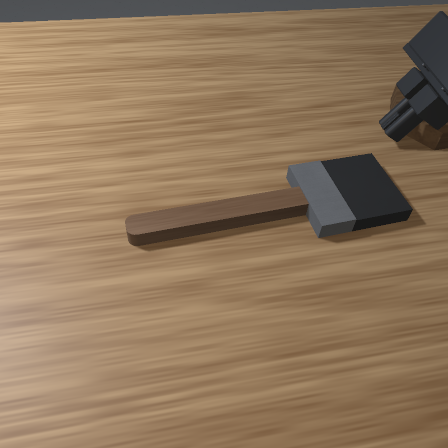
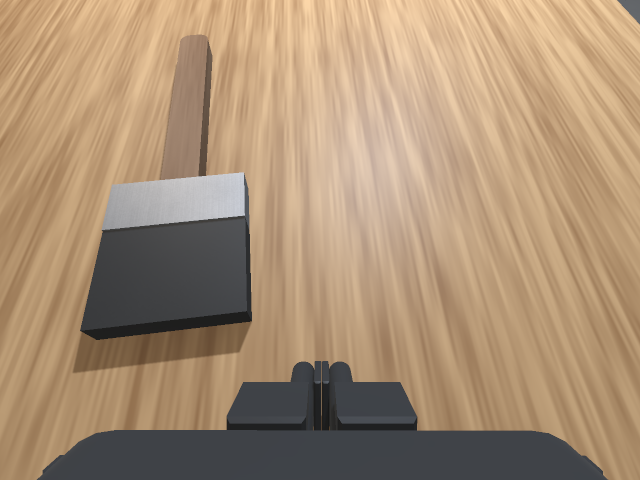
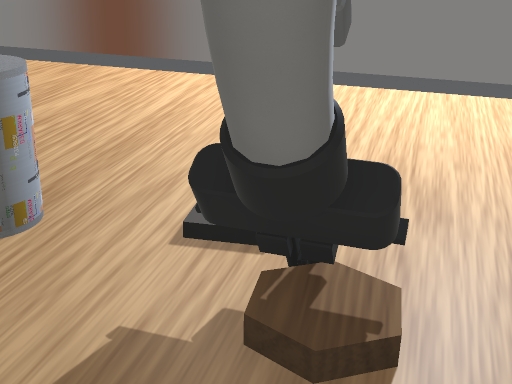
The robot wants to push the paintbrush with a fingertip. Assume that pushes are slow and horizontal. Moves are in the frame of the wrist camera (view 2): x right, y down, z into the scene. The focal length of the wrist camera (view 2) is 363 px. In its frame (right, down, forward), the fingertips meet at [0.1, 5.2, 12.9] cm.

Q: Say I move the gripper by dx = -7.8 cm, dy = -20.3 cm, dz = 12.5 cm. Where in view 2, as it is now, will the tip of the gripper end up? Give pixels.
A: [209, 25]

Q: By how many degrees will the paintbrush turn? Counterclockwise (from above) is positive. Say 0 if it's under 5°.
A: 0

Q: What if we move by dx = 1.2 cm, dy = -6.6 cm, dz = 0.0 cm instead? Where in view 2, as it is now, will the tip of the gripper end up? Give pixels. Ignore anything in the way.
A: [355, 199]

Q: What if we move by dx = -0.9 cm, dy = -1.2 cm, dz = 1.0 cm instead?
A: [299, 343]
